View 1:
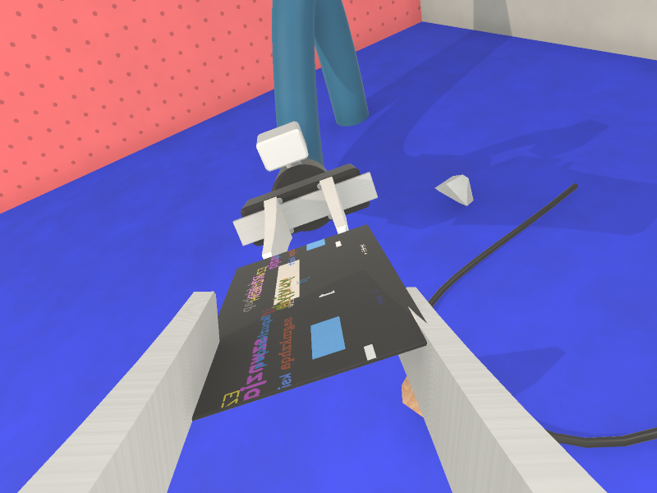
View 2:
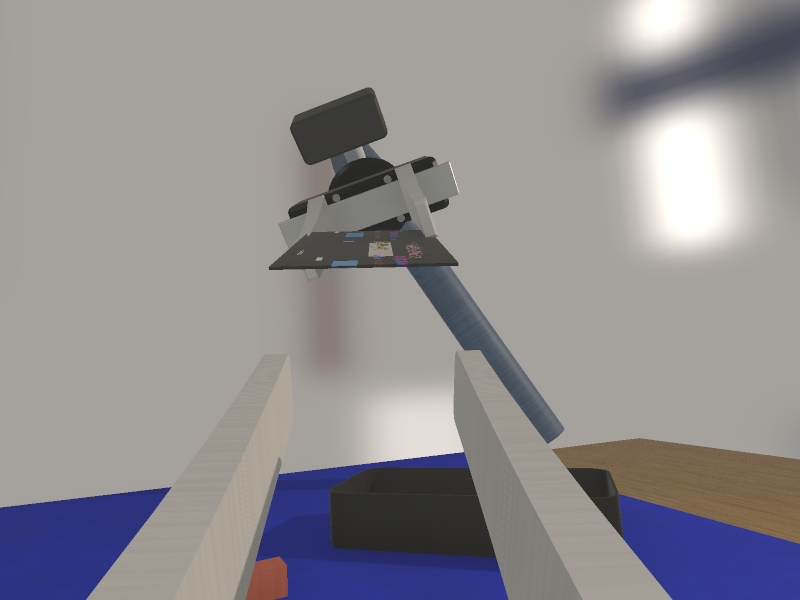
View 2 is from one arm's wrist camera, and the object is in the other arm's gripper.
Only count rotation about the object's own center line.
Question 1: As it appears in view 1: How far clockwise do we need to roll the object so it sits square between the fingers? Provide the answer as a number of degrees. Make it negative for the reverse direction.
19
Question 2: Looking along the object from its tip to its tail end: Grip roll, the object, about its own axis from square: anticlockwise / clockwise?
clockwise
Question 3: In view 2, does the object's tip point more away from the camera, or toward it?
toward
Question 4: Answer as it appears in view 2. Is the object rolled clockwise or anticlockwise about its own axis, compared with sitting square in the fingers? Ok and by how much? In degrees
19 deg clockwise
